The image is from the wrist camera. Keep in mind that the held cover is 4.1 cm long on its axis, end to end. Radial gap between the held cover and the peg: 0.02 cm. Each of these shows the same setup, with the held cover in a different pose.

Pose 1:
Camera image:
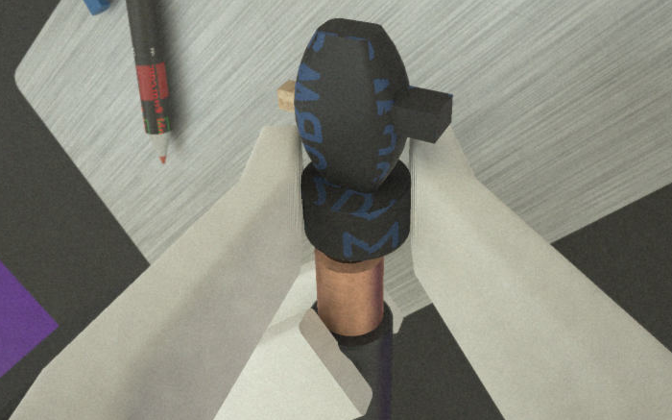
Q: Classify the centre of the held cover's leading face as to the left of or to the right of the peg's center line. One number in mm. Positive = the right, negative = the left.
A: 1.6
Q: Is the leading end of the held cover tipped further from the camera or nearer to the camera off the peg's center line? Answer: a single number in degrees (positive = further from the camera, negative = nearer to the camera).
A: 2.0
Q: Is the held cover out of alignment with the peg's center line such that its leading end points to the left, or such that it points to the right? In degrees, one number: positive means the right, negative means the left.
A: 1.1
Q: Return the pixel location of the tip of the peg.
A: (348, 244)

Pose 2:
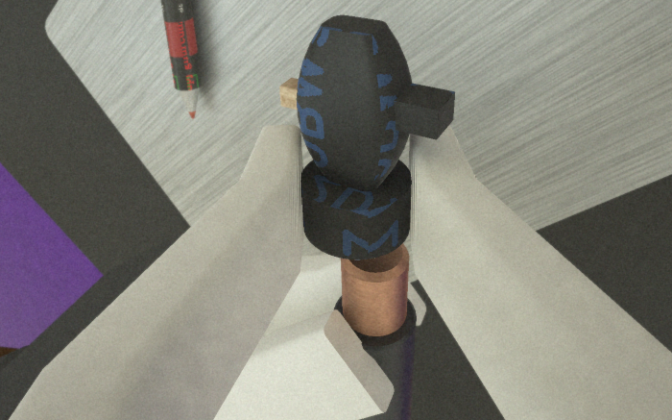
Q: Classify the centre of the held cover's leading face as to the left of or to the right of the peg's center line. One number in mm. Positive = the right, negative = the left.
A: -3.5
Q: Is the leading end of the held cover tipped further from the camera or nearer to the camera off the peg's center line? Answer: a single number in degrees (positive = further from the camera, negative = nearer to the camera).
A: -6.2
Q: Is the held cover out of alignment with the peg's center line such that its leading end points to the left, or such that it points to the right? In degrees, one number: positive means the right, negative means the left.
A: -0.2
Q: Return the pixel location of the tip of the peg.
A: (374, 251)

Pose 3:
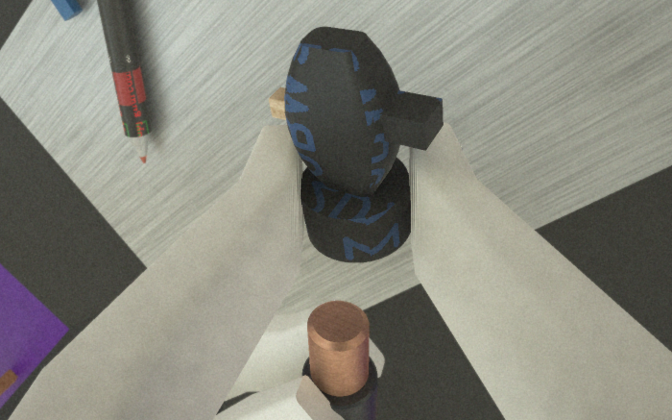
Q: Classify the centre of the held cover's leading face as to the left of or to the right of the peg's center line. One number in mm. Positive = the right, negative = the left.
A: 4.7
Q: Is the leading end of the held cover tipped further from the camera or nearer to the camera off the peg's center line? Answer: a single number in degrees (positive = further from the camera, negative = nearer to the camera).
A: 0.4
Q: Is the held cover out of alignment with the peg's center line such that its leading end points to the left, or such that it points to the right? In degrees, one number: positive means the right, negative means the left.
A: 5.6
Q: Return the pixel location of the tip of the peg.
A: (337, 321)

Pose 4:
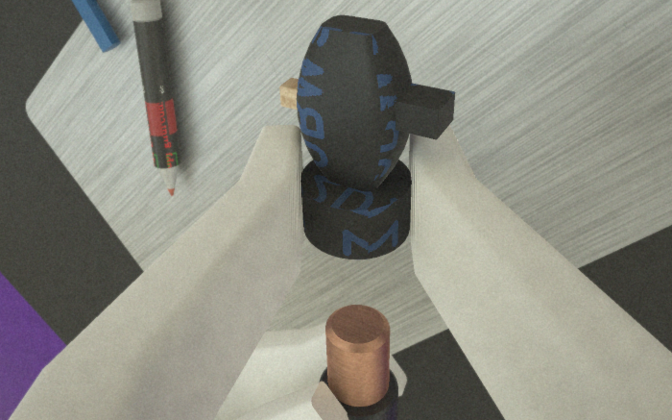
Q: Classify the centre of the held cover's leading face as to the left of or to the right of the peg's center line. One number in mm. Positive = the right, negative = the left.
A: 0.0
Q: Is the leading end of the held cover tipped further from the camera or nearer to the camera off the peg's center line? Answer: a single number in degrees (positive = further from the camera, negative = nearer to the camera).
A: 0.0
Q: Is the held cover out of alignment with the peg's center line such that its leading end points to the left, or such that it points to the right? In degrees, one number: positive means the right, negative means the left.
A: 0.0
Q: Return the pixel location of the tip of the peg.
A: (357, 323)

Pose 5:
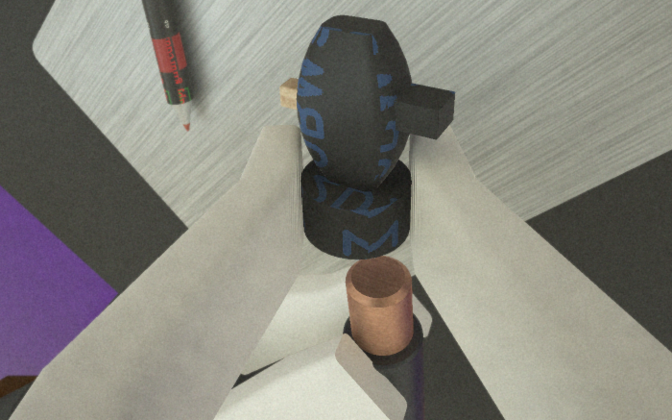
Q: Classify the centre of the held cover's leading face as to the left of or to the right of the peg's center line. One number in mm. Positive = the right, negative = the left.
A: -3.3
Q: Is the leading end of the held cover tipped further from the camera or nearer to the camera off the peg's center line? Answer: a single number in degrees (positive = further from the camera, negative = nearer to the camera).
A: -7.9
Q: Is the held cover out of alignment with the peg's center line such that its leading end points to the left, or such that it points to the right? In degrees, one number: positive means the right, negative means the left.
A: -4.0
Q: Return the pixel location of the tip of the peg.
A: (377, 276)

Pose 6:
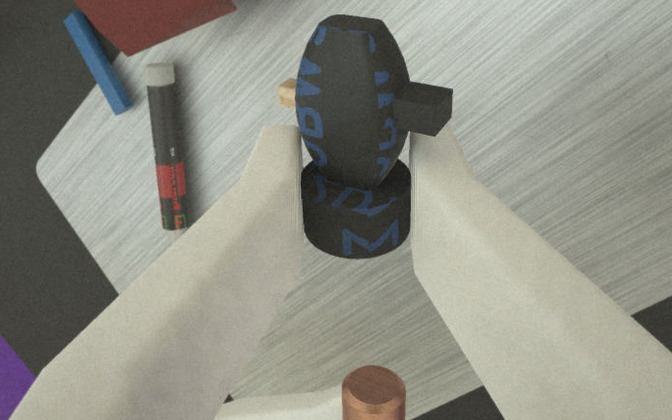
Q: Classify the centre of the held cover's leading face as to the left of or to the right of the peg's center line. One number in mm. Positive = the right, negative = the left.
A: -3.2
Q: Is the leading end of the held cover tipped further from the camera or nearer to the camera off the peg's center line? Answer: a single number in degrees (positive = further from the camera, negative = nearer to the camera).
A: 4.8
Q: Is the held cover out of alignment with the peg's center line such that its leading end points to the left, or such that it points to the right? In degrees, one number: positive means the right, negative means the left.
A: 0.7
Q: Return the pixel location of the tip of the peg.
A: (373, 384)

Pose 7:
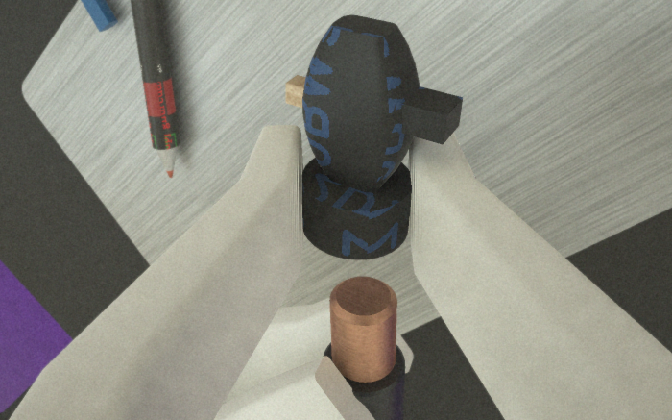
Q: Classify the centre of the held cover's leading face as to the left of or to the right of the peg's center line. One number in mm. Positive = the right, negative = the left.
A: -1.5
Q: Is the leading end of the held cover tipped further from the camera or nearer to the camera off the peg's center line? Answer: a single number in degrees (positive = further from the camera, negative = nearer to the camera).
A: -0.3
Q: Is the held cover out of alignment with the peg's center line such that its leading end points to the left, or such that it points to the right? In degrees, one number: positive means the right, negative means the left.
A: -2.9
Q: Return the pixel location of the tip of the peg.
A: (363, 295)

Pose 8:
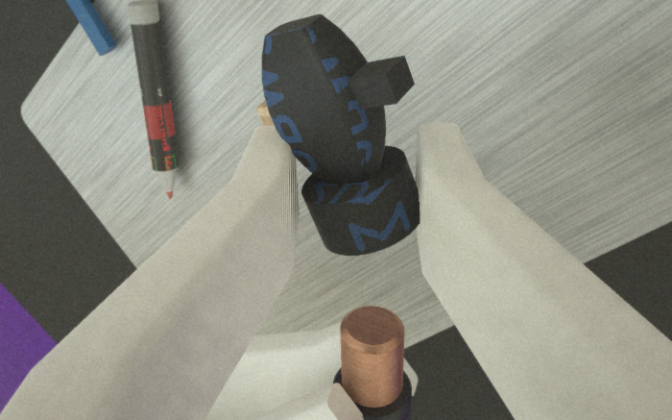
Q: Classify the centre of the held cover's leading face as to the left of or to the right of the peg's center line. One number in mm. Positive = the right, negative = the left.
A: 0.1
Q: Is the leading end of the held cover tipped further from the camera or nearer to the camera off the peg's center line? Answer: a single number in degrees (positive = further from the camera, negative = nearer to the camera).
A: -7.1
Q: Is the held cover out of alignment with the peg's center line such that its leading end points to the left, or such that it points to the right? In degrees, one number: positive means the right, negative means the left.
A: 19.4
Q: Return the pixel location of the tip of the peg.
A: (372, 324)
